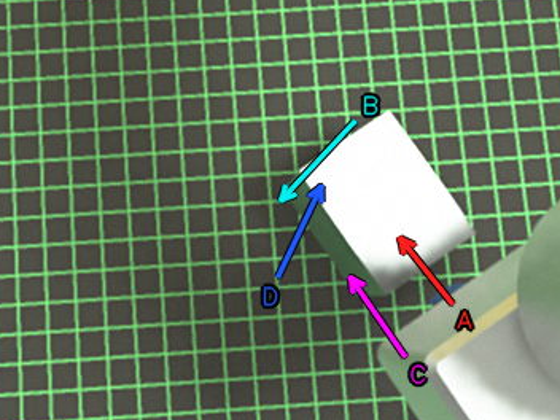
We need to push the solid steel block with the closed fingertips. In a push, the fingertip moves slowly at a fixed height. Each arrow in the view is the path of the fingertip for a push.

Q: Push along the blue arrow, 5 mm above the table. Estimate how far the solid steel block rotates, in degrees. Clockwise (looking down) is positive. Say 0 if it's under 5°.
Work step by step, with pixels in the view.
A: The push goes from (278, 276) to (321, 186).
In the view, it goes mostly up.
The center of mass is at (371, 209). Projected to the push's height, it's at (360, 215).
The push's line passes left of the center of mass.
Pushing up, left of the center of mass, turns it clockwise.
Answer: 39
